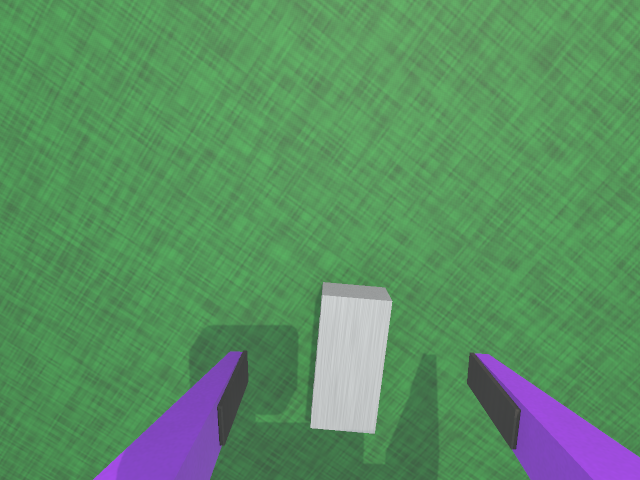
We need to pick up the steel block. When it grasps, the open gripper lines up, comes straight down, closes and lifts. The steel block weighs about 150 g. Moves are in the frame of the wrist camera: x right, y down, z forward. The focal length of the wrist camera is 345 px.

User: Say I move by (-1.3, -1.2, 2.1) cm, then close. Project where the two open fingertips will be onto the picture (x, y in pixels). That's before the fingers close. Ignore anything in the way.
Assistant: (225, 313) and (409, 314)

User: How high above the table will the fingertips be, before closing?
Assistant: 0.7 cm

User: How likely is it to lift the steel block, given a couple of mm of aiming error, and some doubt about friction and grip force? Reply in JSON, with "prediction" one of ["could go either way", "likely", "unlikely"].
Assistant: {"prediction": "likely"}
